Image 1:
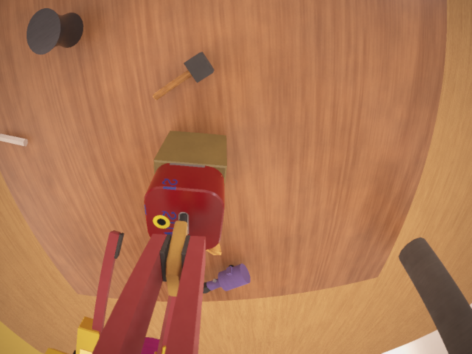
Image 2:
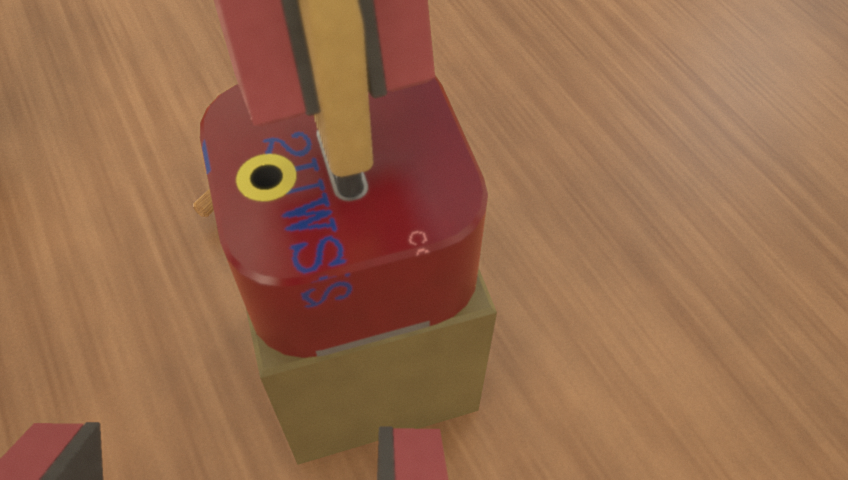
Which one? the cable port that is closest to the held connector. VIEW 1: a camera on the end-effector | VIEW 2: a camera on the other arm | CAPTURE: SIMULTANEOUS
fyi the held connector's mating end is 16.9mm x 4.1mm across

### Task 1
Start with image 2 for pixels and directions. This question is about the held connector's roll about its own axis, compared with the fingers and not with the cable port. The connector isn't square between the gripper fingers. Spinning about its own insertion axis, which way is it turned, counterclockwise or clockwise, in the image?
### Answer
clockwise

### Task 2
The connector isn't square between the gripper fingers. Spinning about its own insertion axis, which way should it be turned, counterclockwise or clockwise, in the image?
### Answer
counterclockwise

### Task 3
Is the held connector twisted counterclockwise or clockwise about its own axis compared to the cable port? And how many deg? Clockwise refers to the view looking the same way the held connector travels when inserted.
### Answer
0 degrees

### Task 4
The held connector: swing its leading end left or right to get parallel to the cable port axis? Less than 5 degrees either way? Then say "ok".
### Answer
ok

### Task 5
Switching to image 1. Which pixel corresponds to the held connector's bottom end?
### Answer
(183, 224)

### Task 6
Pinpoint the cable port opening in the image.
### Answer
(183, 224)

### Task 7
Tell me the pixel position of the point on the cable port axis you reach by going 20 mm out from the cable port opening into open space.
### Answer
(179, 248)

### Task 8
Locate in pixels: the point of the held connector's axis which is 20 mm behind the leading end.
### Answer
(179, 249)

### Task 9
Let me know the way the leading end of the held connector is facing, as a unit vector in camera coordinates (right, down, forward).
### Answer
[-0.04, -0.51, 0.86]

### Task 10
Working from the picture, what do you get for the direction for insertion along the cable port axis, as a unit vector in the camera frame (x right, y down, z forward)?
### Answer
[-0.04, -0.51, 0.86]

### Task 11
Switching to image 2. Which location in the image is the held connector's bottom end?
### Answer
(341, 159)

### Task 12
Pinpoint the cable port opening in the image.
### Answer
(341, 159)

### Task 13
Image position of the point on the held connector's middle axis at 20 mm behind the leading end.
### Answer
(331, 78)

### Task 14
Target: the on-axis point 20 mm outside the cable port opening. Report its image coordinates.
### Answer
(331, 78)

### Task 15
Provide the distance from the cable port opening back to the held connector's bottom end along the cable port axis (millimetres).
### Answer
0.2

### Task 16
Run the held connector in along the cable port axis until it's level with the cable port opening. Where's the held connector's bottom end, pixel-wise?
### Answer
(342, 160)

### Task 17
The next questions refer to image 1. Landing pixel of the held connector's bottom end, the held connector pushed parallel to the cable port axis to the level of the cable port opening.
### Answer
(183, 224)
